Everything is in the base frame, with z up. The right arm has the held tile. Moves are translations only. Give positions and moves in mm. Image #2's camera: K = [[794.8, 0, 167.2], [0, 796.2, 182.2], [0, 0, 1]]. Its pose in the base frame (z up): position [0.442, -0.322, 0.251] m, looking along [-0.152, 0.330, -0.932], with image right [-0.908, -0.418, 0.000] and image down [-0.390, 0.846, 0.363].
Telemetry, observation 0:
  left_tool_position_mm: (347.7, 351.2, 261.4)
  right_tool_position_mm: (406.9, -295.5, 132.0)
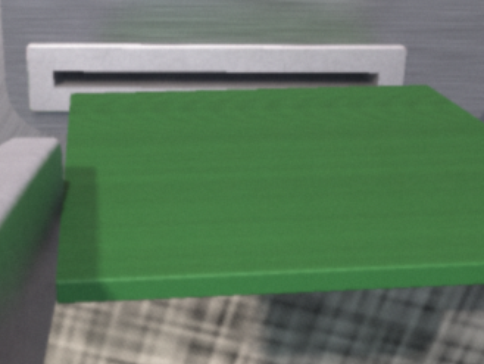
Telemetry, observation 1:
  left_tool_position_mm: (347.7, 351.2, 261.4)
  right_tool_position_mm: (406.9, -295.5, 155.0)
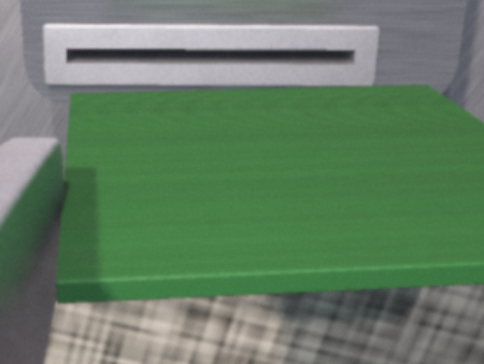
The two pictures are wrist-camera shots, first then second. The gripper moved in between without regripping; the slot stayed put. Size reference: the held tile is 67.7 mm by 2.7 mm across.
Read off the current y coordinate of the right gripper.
-295.5 mm
